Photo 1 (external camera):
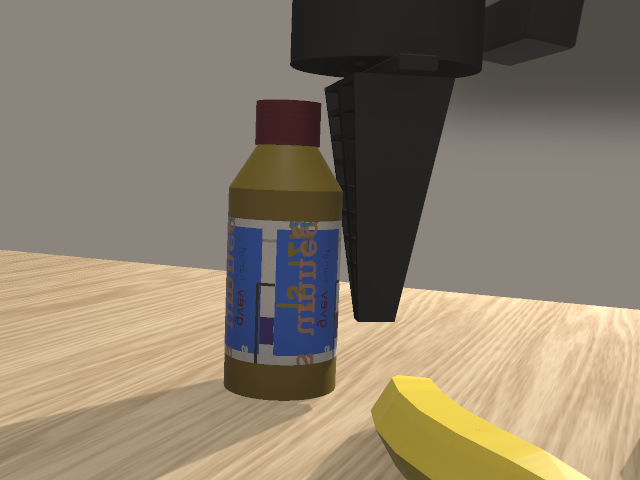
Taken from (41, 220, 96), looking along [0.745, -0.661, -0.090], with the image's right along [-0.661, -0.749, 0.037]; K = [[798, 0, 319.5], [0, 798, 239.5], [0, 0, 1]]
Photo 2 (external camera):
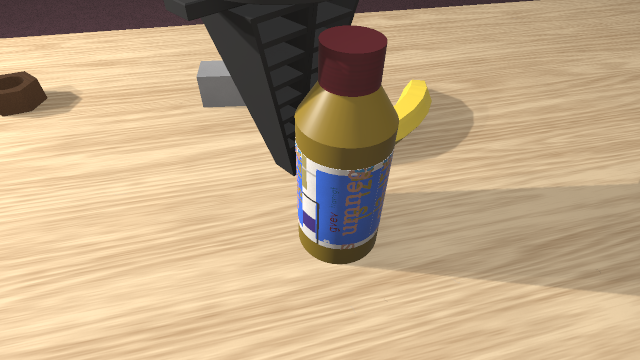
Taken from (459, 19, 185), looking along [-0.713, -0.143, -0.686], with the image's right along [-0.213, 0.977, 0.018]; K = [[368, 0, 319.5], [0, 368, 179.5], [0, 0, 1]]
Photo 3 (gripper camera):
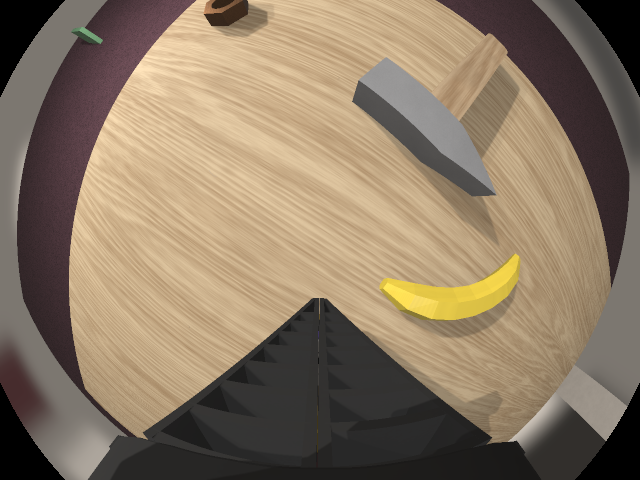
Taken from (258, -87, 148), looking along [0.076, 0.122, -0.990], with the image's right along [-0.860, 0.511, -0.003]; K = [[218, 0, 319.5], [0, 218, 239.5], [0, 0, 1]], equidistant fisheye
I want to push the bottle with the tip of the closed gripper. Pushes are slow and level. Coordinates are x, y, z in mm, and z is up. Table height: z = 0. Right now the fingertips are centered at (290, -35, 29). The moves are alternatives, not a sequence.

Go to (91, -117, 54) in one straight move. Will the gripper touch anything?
No.

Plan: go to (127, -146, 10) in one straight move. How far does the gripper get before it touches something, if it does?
About 115 mm

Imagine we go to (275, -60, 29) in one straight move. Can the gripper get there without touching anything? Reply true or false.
true
